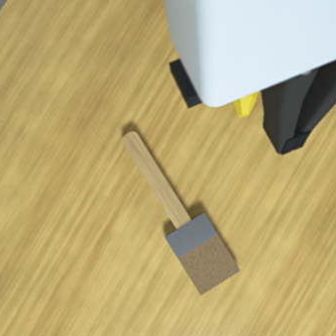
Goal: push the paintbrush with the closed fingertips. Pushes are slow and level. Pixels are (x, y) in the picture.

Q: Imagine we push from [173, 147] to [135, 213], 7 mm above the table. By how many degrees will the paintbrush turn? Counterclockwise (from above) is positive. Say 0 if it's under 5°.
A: 37
